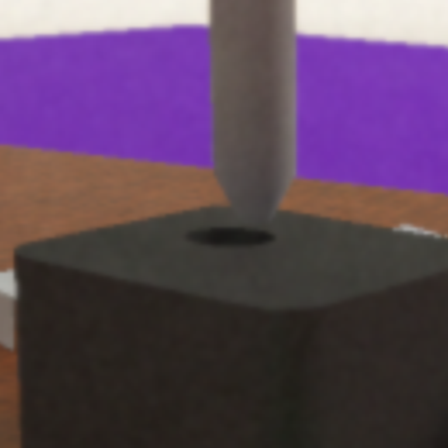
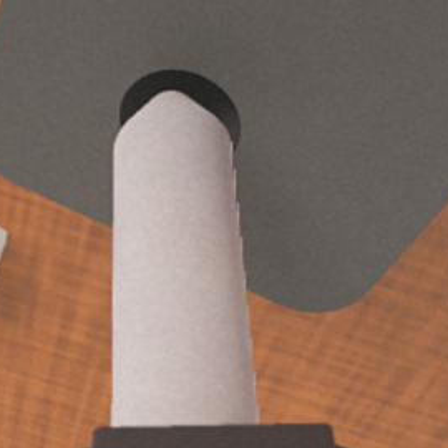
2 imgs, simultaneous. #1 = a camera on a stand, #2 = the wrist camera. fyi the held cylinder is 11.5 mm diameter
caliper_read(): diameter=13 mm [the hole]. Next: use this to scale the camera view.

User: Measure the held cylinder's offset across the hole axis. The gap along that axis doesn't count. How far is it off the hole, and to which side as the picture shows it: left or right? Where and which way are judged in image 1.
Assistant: 3.6 mm to the right
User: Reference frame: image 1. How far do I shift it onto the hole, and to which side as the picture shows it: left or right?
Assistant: 3.6 mm to the left
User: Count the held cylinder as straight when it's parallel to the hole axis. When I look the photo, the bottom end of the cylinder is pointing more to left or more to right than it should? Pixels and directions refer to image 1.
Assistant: right
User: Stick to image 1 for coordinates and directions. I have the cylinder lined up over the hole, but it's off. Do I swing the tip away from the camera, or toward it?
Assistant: Toward the camera.
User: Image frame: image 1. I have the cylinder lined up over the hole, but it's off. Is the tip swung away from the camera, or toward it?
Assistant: Away from the camera.
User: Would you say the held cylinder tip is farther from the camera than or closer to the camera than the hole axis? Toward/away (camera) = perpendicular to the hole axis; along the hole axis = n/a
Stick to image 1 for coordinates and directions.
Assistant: Closer
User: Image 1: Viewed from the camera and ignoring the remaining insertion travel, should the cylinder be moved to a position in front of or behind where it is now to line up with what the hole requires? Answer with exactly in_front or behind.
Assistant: behind
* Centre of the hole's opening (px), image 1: [229, 236]
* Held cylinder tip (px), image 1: [255, 217]
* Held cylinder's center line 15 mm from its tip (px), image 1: [254, 114]
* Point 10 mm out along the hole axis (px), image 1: [230, 165]
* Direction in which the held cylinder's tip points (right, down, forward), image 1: [0.01, 0.85, 0.53]
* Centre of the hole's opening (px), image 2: [179, 124]
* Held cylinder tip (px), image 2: [170, 111]
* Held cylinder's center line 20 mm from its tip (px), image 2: [177, 246]
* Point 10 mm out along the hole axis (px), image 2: [161, 187]
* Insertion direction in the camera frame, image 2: [0.20, -0.82, 0.54]
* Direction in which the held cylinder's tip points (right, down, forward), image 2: [-0.02, -0.81, 0.58]
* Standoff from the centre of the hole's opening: 0.29 cm
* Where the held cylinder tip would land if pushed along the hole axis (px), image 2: [176, 94]
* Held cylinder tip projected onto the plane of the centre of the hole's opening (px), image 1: [255, 238]
